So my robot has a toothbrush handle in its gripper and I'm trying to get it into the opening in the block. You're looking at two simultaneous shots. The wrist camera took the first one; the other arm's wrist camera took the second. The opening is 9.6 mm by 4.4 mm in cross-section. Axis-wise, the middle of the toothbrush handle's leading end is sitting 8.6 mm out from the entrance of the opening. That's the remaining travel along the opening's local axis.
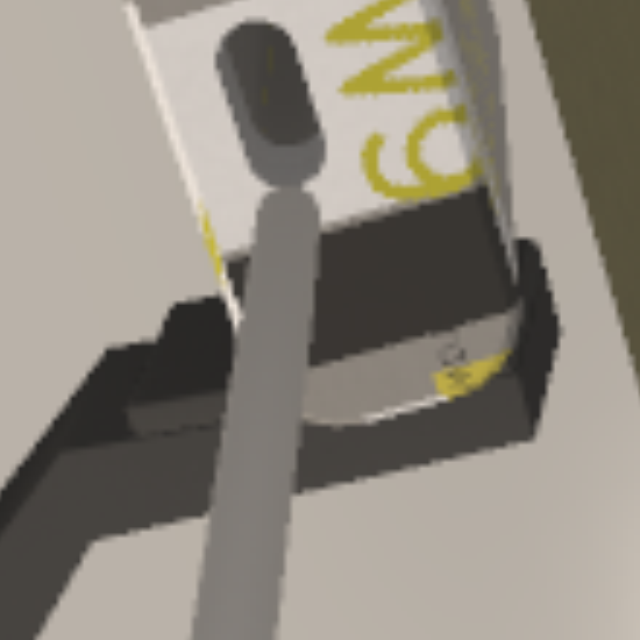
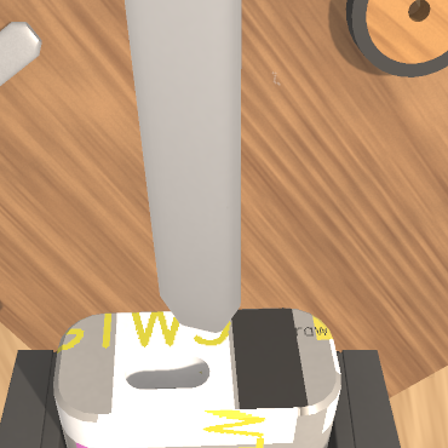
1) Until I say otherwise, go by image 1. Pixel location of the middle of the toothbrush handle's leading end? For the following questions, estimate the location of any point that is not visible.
(289, 234)
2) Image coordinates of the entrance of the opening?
(271, 105)
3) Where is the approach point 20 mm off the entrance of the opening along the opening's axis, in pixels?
(260, 257)
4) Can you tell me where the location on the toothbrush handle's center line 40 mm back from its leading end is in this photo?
(242, 583)
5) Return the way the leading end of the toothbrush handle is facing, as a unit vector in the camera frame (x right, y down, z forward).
[0.09, -0.57, 0.82]
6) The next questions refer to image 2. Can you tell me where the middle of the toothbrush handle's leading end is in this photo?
(201, 322)
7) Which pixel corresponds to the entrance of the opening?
(167, 372)
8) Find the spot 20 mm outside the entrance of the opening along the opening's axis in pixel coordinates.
(159, 244)
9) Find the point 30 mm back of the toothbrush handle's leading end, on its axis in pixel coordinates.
(186, 69)
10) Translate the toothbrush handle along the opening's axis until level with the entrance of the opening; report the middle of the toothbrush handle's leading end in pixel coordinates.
(201, 371)
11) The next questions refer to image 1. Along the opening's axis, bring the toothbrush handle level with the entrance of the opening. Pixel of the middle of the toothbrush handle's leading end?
(292, 171)
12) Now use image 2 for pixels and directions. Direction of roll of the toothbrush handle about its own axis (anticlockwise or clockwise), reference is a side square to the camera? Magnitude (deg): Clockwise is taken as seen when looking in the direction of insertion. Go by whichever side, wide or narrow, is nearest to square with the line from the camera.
Clockwise, 21.2 deg
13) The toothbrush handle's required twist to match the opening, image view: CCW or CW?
CCW
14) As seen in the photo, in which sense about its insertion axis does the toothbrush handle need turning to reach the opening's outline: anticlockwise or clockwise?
anticlockwise
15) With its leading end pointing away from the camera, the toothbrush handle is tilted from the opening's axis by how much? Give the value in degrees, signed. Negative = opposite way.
1.0
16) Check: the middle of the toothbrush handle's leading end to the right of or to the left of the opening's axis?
Right
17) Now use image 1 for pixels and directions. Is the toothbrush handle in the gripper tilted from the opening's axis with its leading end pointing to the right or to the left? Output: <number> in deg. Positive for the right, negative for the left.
1.7
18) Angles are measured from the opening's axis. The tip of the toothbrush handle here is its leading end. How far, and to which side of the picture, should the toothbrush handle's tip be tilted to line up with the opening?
1.7° to the left
